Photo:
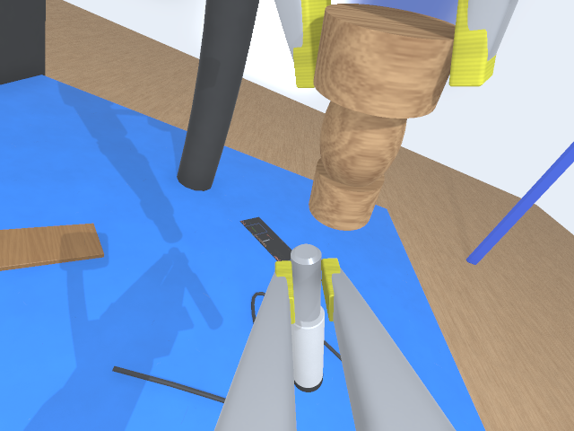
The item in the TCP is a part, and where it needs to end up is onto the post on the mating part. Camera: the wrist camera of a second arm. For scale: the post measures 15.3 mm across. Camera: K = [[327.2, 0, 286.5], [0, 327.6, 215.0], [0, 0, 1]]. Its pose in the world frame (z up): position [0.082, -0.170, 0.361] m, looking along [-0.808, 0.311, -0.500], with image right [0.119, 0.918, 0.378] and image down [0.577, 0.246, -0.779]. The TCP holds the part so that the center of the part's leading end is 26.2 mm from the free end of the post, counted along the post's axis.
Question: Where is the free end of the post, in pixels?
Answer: x=306, y=251
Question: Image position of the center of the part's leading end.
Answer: x=339, y=209
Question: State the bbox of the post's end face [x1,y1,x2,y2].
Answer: [294, 243, 317, 258]
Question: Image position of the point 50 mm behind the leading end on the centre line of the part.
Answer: x=371, y=96
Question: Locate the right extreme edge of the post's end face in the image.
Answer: x=317, y=251
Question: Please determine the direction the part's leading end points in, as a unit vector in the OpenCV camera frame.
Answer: [-0.11, 0.74, 0.66]
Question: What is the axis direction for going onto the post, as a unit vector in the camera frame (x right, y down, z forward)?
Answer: [0.04, 0.83, 0.56]
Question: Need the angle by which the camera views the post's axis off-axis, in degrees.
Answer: 49°
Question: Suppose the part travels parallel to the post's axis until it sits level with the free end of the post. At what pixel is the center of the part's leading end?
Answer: x=336, y=254
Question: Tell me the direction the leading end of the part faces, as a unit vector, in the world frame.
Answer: [-0.12, 0.29, -0.95]
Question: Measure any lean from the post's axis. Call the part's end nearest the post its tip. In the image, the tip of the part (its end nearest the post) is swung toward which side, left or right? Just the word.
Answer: left
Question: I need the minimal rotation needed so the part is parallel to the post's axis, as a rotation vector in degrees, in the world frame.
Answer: [8, -8, -3]
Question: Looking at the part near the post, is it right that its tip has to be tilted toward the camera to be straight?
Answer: Yes
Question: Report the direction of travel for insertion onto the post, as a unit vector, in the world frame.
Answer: [0.03, 0.42, -0.91]
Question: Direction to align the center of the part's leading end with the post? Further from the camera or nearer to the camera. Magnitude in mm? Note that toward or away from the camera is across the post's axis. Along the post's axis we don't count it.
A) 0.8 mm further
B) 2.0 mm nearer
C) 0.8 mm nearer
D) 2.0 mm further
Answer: D
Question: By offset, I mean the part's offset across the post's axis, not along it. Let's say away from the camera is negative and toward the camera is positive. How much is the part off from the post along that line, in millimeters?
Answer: +2.0 mm
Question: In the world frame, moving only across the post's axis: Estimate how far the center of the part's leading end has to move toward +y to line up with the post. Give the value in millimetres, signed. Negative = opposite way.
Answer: -12.8
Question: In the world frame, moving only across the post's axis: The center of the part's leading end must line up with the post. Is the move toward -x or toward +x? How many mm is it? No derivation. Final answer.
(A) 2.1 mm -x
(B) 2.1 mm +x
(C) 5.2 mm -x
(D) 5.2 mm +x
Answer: C
